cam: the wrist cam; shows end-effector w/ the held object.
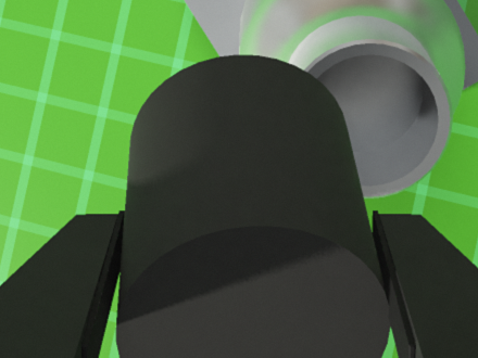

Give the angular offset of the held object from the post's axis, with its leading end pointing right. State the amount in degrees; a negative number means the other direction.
-1
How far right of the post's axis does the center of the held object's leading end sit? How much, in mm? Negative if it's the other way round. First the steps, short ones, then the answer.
Leading end at (239, 146), post at (369, 121)
Gap along the axis ≈ 5.9 mm
Pushed straight on, it lands at (239, 129)
Its miss has a component of 129.2 px left
Scale that way ≈ 7.8 px/mm
Offset = 129.2 / 7.8 = 16.6 mm
Answer: -16.6
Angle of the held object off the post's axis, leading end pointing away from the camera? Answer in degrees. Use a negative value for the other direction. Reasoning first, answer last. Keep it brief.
Leading end at (239, 146)
20 mm back along its center line: (248, 261)
If it were straight, that would be at (237, 217)
The difference has a component of 48.7 px away from the camera
At about 8.89 px/mm, that's 48.7 / 8.89 = 5.5 mm
Its rear end leans asin(5.5 / 20) = 16° that way, so its leading end points towards the camera
Answer: -16
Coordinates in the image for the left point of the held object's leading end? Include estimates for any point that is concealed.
(132, 162)
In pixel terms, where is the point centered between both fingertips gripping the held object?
(248, 229)
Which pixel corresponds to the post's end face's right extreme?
(449, 109)
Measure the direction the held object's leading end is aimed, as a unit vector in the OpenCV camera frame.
[-0.06, -0.44, 0.90]
